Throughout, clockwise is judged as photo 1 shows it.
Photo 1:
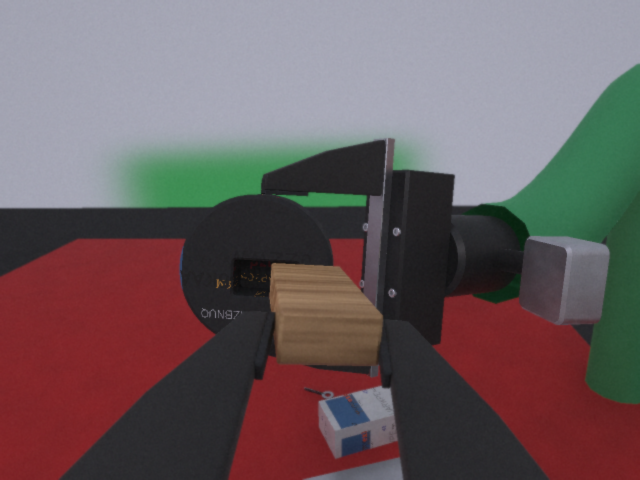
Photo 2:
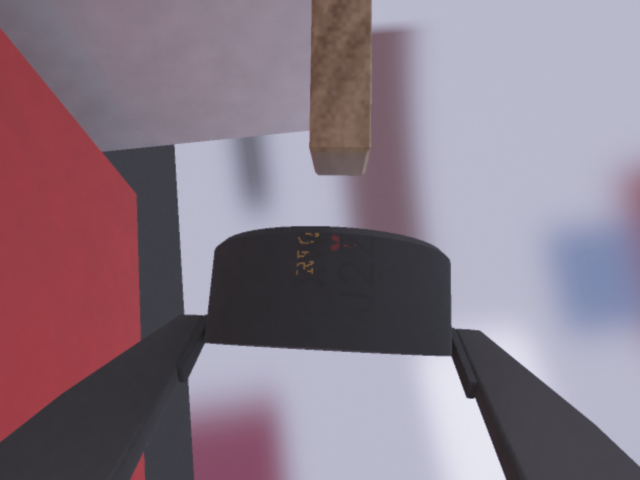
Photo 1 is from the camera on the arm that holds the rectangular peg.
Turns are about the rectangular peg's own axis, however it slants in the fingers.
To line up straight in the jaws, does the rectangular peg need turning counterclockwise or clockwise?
Counterclockwise

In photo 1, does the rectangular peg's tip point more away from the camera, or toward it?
Away
